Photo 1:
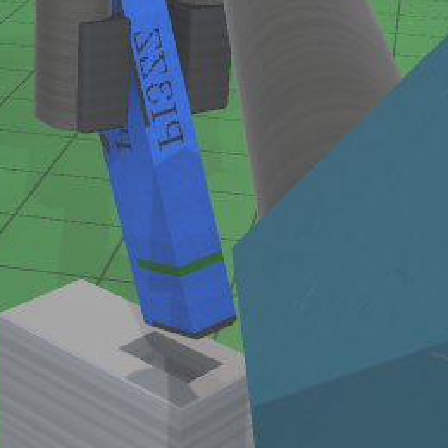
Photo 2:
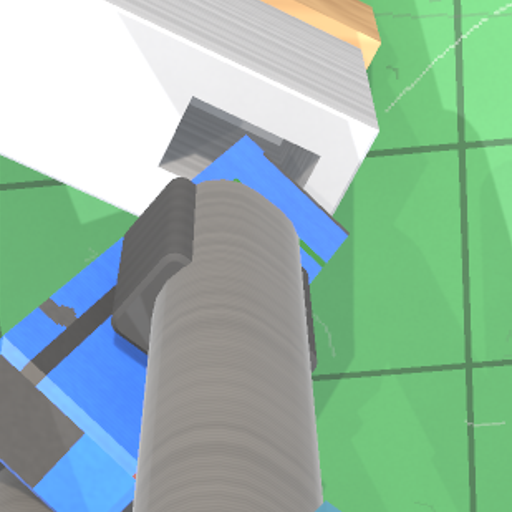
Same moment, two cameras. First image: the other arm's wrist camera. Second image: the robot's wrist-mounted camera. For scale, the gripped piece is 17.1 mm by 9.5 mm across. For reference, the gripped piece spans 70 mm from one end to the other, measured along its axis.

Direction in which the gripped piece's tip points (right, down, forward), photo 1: [0.23, 0.95, 0.19]
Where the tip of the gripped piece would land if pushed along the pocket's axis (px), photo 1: (188, 367)
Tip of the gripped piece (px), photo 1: (190, 325)
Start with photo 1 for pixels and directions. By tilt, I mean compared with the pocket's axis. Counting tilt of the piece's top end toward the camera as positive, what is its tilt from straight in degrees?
-9°
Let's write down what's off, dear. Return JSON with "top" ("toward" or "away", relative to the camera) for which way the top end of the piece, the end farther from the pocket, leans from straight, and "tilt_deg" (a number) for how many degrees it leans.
{"top": "away", "tilt_deg": 9}
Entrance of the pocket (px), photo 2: (239, 161)
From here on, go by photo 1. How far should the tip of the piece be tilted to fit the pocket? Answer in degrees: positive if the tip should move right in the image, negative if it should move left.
-15°
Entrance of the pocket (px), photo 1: (170, 356)
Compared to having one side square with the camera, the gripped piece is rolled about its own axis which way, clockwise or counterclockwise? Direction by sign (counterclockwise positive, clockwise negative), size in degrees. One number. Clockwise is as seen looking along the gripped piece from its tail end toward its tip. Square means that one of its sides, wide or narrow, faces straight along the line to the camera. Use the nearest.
30
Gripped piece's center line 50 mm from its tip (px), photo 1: (129, 60)
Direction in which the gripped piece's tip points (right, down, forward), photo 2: [0.31, -0.37, 0.88]
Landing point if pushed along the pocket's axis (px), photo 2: (273, 183)
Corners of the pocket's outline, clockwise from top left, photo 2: (192, 96), (320, 156), (284, 224), (157, 166)
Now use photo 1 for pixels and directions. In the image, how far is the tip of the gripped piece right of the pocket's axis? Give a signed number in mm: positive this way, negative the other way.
3.5
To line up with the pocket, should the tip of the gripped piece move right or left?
Left
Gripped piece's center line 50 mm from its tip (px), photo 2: (129, 357)
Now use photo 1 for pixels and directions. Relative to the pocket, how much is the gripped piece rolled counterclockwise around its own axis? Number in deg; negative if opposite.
-14
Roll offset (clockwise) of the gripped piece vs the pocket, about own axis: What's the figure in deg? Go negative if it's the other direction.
14
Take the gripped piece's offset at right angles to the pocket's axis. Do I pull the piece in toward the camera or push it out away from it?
Push it out away from the camera, 3.9 mm.
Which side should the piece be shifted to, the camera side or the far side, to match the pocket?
The far side, 3.9 mm.
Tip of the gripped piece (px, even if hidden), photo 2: (275, 209)
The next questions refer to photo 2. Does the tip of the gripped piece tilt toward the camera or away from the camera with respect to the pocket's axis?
Away
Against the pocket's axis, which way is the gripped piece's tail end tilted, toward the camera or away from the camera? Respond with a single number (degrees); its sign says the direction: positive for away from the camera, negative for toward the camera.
-5
